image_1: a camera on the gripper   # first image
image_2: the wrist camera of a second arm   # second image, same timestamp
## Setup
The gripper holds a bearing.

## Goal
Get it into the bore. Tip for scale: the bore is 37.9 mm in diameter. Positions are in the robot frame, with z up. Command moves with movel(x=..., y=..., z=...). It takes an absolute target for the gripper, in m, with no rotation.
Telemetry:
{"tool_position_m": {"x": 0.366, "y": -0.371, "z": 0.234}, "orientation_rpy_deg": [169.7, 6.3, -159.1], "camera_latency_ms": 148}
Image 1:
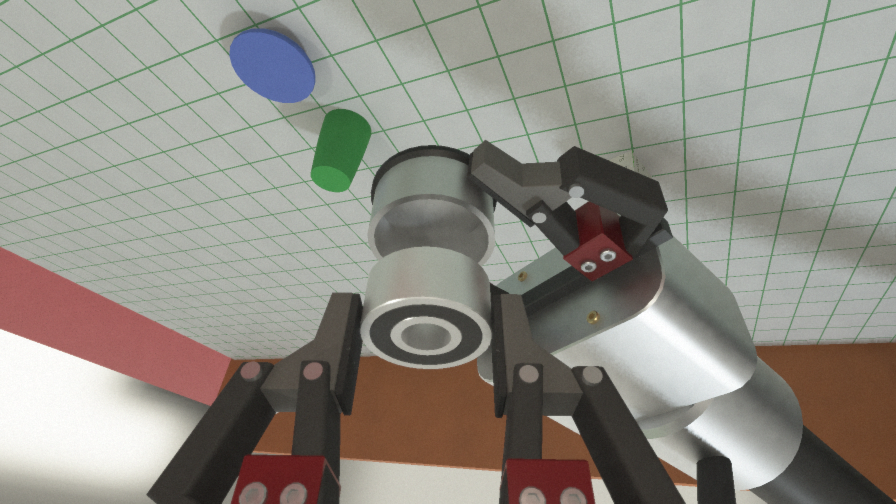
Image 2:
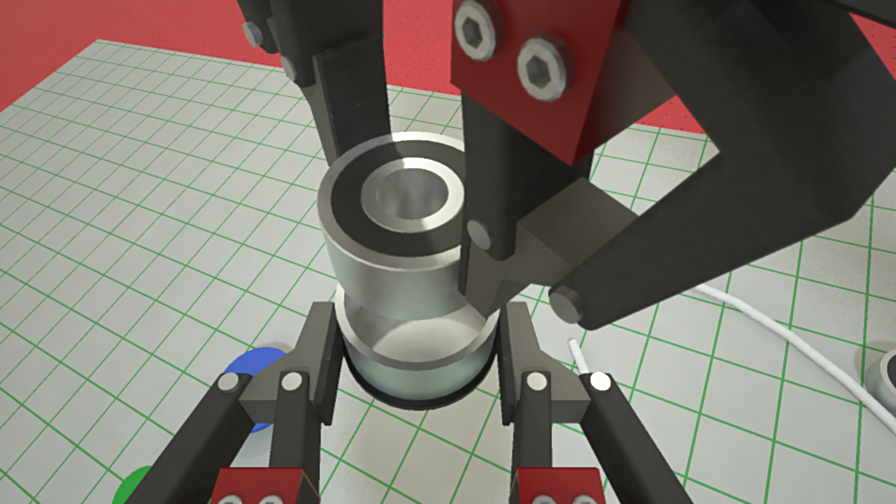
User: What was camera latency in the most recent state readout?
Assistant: 148 ms
